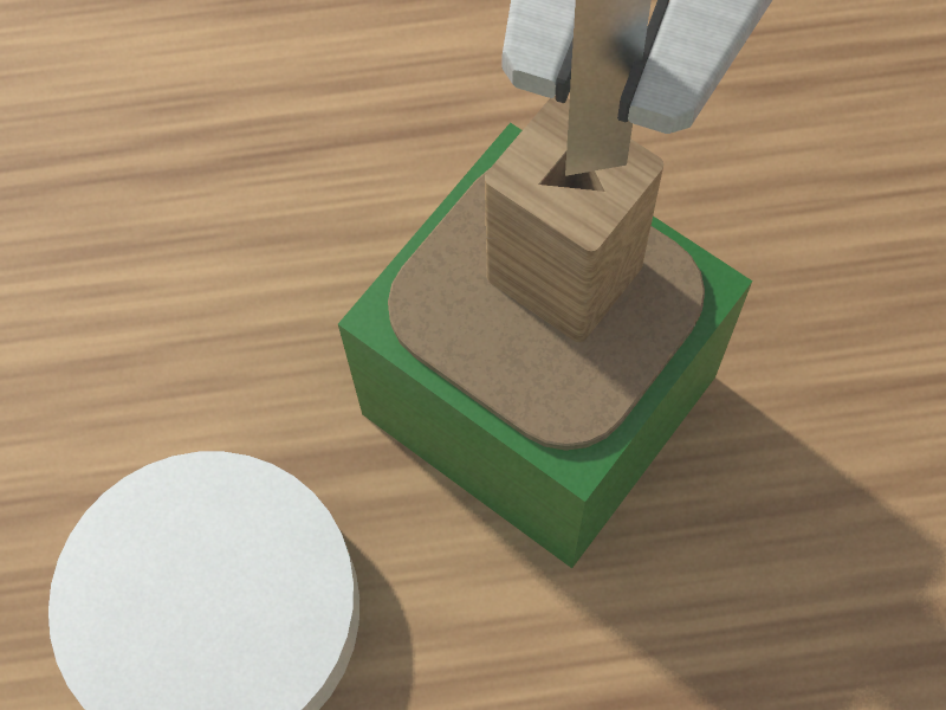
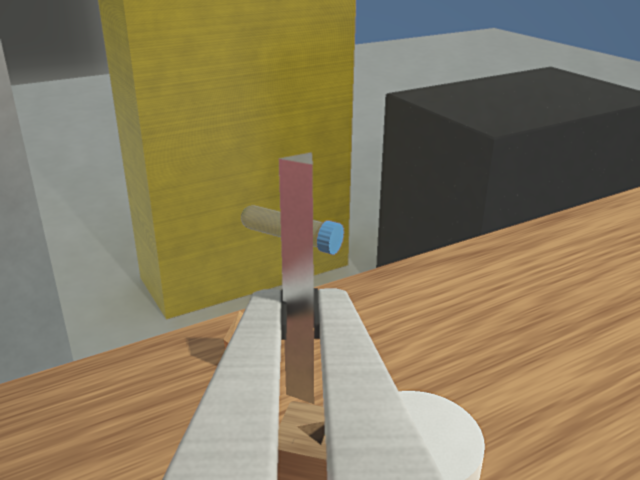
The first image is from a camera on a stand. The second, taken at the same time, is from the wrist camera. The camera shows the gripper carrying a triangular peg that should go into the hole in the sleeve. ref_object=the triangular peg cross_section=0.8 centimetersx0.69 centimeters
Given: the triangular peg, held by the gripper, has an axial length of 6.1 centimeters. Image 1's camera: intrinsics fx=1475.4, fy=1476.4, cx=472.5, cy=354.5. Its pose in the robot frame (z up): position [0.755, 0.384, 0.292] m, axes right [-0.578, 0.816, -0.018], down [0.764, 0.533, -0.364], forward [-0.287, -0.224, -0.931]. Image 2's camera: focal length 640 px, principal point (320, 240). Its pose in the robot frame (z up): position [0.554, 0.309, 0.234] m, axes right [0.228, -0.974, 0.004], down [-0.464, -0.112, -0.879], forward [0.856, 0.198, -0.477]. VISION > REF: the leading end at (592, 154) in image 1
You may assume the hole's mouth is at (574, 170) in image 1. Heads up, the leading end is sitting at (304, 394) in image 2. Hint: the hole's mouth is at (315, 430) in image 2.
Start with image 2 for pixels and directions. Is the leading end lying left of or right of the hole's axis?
Left

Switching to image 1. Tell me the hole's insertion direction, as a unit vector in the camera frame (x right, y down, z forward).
[0.02, 0.36, 0.93]

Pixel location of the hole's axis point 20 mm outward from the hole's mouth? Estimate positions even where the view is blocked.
(581, 92)

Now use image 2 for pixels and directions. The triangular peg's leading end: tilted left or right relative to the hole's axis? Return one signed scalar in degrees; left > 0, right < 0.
0

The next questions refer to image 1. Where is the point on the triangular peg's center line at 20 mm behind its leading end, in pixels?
(599, 78)

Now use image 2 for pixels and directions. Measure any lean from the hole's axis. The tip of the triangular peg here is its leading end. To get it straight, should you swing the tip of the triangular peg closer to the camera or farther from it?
farther

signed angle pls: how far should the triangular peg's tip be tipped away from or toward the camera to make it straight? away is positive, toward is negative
+3°

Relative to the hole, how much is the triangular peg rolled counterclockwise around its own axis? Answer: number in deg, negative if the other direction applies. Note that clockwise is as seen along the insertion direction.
17

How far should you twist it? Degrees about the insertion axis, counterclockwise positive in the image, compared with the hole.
-17

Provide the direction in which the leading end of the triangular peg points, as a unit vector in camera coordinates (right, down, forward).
[0.00, 0.91, 0.42]

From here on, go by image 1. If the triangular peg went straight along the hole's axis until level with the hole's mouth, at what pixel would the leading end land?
(588, 190)

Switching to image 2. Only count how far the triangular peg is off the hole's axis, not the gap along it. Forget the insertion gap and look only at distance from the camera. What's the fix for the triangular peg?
Move it toward the camera.

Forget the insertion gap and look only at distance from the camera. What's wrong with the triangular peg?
Too far from the camera.

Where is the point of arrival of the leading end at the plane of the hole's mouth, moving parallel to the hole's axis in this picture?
(304, 423)

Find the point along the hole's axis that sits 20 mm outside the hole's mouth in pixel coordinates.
(315, 368)

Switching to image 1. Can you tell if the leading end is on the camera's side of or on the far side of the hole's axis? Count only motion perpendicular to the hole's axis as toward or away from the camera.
Camera's side

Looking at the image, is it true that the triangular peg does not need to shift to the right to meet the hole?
Yes
